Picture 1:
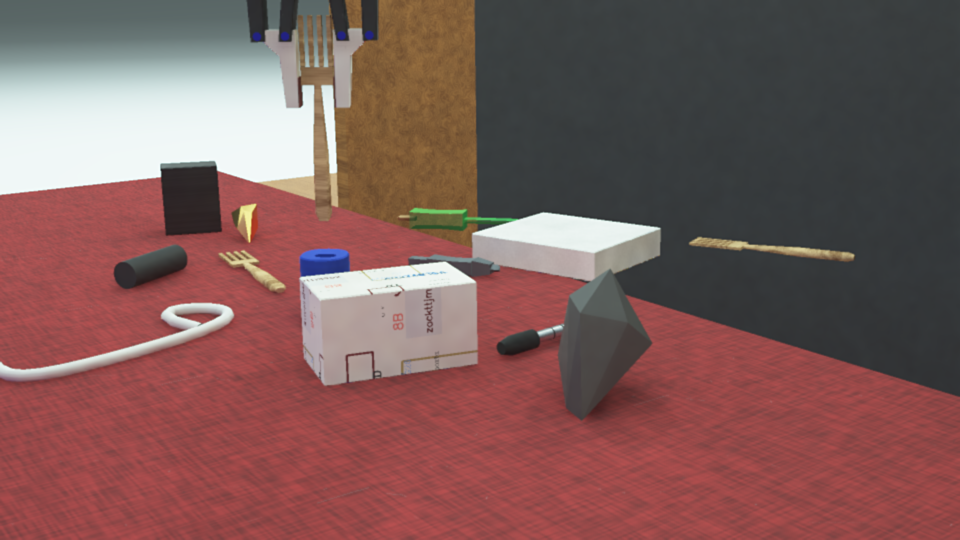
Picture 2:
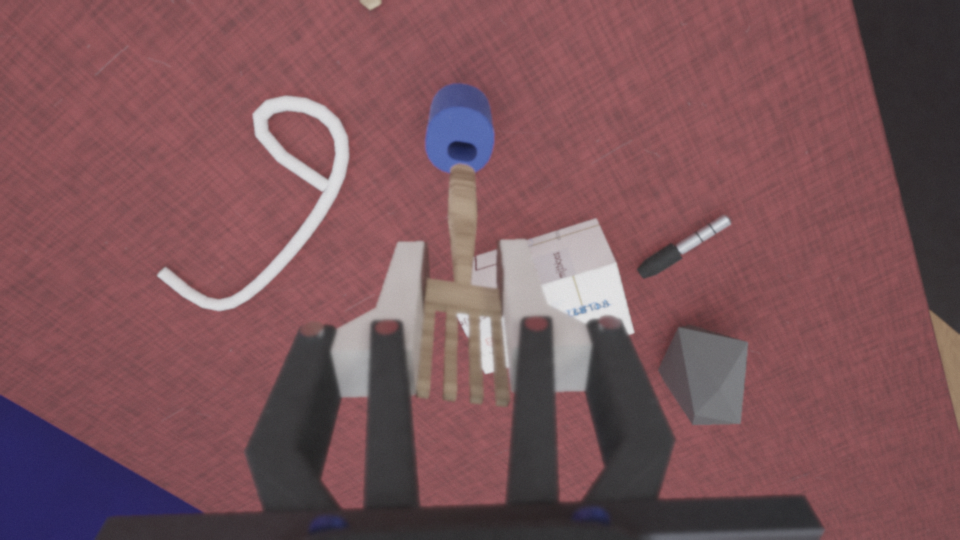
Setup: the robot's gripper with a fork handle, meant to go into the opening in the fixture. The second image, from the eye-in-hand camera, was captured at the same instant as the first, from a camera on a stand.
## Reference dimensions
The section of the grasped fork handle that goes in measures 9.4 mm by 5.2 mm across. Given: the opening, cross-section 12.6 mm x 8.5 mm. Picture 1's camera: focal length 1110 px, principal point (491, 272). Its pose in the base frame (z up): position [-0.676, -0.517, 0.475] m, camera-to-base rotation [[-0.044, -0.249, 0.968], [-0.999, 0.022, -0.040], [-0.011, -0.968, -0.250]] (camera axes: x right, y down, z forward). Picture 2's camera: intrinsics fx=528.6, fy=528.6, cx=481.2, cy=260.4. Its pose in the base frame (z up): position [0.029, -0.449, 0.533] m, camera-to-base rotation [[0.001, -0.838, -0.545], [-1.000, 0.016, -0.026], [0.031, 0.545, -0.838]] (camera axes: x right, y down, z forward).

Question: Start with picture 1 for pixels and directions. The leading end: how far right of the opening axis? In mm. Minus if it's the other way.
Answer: 0
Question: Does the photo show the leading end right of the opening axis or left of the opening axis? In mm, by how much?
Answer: 0 mm
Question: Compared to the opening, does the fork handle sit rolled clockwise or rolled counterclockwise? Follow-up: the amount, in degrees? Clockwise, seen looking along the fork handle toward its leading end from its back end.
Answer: 0°
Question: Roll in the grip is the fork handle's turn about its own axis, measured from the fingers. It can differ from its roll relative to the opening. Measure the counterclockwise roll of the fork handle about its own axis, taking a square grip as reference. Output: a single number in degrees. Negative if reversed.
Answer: -11
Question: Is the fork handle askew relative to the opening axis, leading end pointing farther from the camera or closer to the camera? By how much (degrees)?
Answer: 0°
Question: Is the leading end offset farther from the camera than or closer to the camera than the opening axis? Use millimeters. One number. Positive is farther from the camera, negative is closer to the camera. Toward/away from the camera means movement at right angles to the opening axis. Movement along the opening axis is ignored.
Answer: 1
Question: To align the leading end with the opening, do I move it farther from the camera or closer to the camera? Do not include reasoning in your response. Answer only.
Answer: Closer
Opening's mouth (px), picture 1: (325, 255)
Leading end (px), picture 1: (324, 220)
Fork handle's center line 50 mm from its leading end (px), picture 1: (320, 133)
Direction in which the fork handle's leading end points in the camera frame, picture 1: [0.01, 0.97, 0.25]
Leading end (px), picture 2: (462, 167)
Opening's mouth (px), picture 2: (462, 151)
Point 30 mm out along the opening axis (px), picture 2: (462, 182)
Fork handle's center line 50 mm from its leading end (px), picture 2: (462, 234)
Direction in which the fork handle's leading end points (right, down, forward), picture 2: [-0.03, -0.55, 0.84]
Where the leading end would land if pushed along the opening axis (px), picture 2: (462, 148)
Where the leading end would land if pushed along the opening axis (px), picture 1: (325, 255)
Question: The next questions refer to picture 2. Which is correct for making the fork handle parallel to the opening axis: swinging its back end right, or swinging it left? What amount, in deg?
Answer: 0°
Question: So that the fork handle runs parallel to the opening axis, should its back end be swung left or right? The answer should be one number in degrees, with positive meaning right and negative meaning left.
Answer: 0
